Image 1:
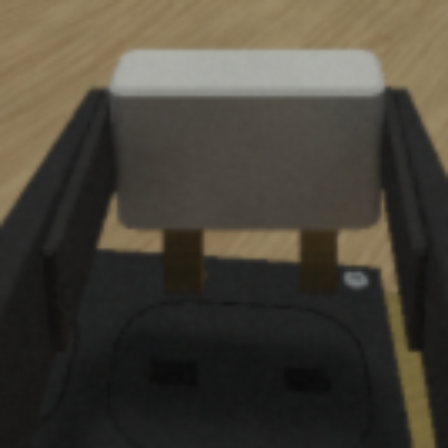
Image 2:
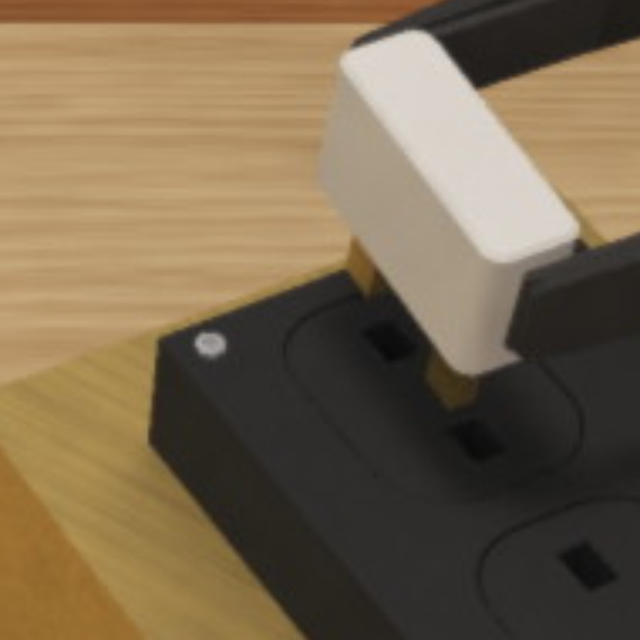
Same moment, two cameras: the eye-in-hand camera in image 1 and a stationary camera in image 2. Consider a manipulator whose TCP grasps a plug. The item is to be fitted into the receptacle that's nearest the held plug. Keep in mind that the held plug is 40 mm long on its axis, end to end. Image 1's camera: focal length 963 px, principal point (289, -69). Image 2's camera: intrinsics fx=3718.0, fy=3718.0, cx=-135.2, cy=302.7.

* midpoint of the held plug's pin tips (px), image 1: (251, 286)
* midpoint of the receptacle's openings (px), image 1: (241, 374)
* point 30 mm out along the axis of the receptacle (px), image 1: (258, 221)
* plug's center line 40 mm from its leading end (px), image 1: (248, 70)
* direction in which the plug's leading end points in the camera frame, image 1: [0.00, 0.95, 0.31]
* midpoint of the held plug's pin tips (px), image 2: (407, 335)
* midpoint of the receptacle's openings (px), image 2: (432, 388)
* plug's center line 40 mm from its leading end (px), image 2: (458, 141)
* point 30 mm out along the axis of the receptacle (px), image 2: (459, 235)
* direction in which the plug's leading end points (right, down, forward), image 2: [-0.06, 0.65, 0.76]
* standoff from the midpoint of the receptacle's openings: 13 mm
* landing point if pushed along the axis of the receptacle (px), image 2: (397, 399)
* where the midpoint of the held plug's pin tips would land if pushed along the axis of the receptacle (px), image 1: (244, 349)
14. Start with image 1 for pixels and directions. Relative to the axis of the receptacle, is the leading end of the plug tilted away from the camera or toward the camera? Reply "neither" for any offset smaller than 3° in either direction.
neither
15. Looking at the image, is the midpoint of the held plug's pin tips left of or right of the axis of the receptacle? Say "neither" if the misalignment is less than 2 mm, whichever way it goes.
neither
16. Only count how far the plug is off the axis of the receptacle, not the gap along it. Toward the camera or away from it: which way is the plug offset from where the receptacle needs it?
Away
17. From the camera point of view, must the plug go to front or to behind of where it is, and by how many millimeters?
To front, 6 mm
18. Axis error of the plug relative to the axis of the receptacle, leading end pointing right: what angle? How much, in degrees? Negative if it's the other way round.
6
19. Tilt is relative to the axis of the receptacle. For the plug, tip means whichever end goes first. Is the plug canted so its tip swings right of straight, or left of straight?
Right
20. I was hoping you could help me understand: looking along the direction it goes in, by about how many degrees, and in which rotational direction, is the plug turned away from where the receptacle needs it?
2° clockwise
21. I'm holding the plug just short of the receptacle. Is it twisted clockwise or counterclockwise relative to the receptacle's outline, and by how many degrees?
Clockwise, 2 degrees.
